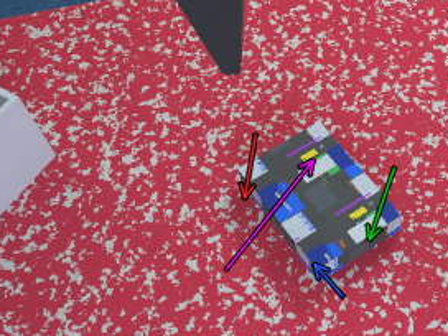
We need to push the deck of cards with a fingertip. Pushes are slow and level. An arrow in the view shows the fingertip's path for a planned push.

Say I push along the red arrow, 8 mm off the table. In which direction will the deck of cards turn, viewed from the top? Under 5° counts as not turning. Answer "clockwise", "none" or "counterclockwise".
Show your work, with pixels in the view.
The push goes from (255, 134) to (244, 197).
In the view, it goes mostly down.
The center of mass is at (319, 199).
The push's line passes left of the center of mass.
Pushing down, left of the center of mass, turns it counterclockwise.
Answer: counterclockwise
